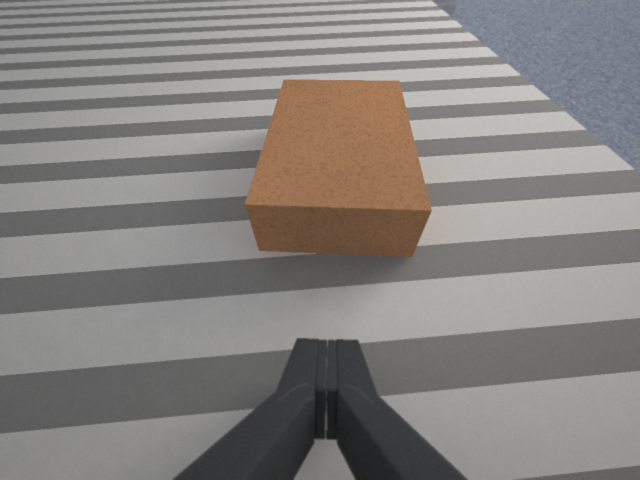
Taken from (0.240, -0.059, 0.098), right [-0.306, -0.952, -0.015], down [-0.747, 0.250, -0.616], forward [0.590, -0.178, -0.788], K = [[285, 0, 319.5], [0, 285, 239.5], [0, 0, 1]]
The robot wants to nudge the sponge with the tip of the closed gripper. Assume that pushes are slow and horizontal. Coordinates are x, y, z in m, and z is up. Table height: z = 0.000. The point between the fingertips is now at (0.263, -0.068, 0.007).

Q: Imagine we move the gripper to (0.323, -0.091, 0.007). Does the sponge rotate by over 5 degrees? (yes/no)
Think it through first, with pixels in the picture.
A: The push goes from (327, 359) to (333, 208).
In the picture, it goes mostly up.
The center of mass is at (338, 154). Projected to the push's height, it's at (337, 166).
The push's line passes through the center of mass.
Pushing up, through the center of mass, slides it with almost no turn.
Answer: no
